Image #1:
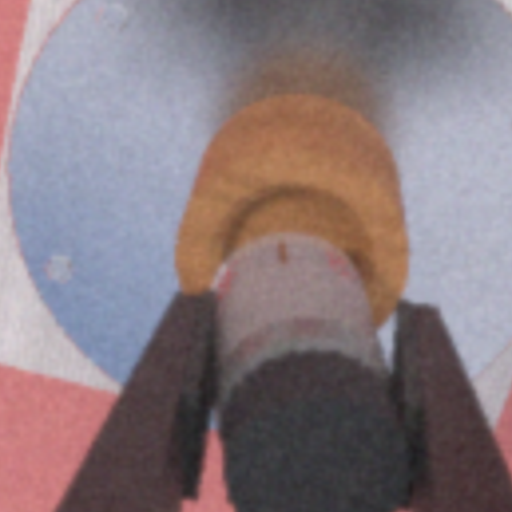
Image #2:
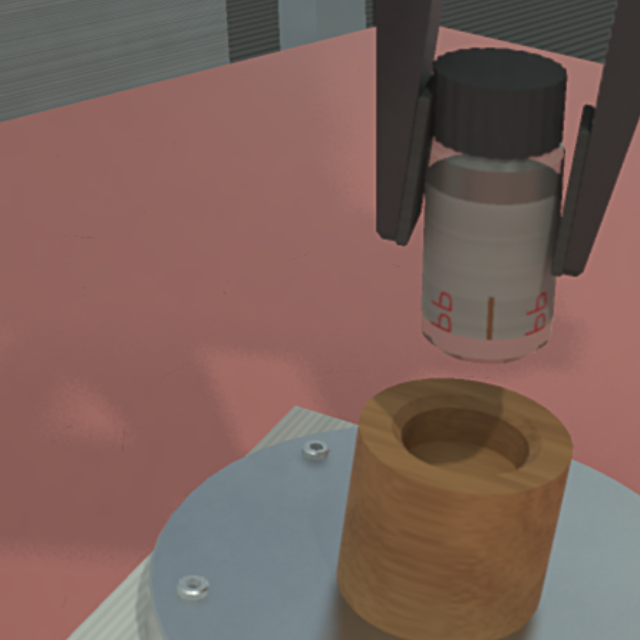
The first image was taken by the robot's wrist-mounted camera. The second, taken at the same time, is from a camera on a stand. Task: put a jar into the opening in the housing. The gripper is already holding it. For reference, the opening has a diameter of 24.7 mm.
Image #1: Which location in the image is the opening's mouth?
(291, 260)

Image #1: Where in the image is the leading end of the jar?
(285, 297)

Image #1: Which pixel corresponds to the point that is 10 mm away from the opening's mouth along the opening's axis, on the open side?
(289, 284)

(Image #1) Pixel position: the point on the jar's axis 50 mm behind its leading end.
(317, 471)

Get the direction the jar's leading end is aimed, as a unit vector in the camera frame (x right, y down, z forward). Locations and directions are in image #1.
[-0.11, -0.38, 0.92]

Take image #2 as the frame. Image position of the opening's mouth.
(467, 433)

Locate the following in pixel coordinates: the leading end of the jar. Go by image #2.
(486, 337)

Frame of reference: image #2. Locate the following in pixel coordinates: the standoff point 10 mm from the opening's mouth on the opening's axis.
(475, 388)

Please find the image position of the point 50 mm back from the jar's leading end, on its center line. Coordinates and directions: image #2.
(500, 75)

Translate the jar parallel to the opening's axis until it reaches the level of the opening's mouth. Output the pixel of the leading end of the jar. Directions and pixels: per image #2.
(466, 442)

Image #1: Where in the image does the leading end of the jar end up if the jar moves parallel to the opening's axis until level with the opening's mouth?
(291, 242)

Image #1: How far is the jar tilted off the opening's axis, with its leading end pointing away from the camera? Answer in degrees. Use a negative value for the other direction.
1

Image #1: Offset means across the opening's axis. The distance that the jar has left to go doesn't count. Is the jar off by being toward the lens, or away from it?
Toward the lens, 3.5 mm.

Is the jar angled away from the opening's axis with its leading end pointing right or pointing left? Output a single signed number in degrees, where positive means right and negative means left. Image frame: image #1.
-7

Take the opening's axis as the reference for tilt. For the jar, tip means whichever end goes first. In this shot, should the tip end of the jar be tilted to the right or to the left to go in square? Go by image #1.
It should be tilted to the right.

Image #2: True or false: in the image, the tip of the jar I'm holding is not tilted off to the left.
True
